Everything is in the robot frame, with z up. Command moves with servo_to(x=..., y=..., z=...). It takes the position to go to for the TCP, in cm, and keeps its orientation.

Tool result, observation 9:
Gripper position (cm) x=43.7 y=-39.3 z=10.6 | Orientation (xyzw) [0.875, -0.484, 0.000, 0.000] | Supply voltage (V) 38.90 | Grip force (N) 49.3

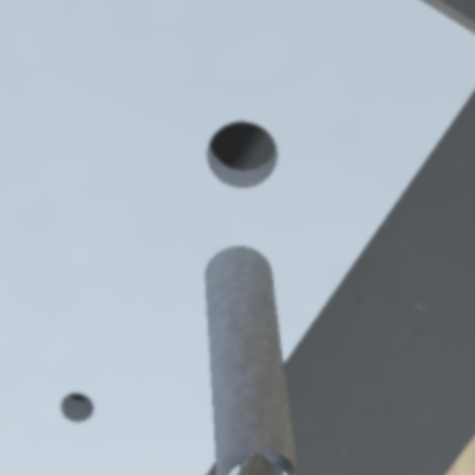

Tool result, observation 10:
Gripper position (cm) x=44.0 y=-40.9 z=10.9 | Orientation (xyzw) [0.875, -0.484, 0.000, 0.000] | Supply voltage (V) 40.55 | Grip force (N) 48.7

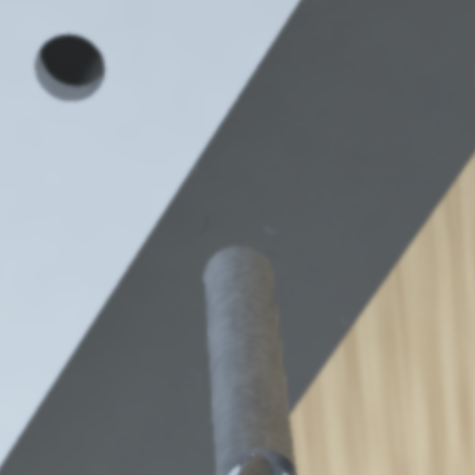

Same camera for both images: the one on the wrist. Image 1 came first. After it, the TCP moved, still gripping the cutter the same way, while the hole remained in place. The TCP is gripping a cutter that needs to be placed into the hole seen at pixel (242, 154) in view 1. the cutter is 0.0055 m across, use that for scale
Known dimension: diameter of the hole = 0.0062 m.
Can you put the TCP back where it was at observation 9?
servo_to(x=43.7, y=-39.3, z=10.6)
